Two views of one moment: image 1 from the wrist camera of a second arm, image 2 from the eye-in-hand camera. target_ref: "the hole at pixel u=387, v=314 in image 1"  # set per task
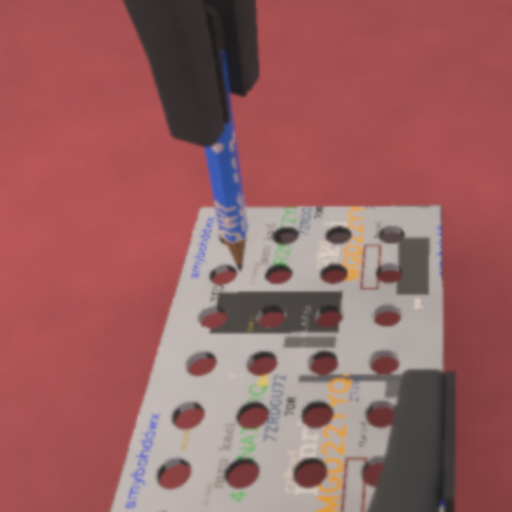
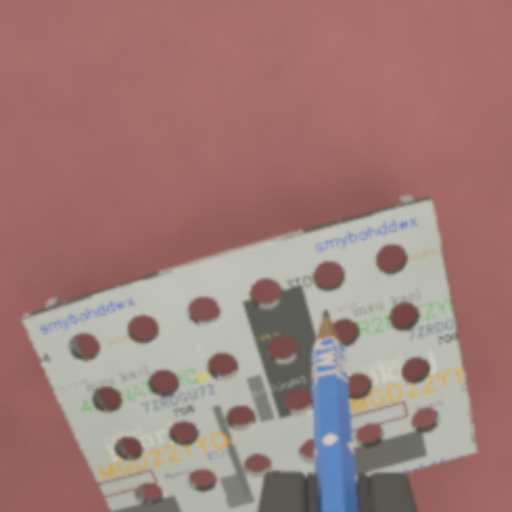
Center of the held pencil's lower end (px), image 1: [240, 270]
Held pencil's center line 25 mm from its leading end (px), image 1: [231, 214]
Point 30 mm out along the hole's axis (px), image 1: [380, 238]
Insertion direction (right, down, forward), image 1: [0.01, 0.65, 0.76]
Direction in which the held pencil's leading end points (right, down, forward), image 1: [-0.12, 0.55, 0.83]
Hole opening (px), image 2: [313, 451]
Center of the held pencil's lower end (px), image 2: [325, 310]
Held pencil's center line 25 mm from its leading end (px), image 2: [329, 368]
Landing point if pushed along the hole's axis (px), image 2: [323, 303]
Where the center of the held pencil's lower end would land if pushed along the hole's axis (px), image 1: [243, 281]

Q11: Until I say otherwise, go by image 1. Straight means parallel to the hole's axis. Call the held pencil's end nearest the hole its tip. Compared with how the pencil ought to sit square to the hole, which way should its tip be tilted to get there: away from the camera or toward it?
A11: Toward it

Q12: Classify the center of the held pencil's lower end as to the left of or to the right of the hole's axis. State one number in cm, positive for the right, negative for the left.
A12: -3.8

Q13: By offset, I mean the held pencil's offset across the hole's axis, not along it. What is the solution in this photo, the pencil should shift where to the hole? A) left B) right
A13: B

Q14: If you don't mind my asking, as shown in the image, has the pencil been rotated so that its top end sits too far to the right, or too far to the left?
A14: Its top end sits 5° too far to the right.

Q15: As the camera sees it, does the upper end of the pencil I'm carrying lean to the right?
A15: Yes

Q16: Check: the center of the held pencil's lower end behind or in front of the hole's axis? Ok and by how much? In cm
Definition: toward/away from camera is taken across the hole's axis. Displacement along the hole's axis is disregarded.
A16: 2.3 cm behind
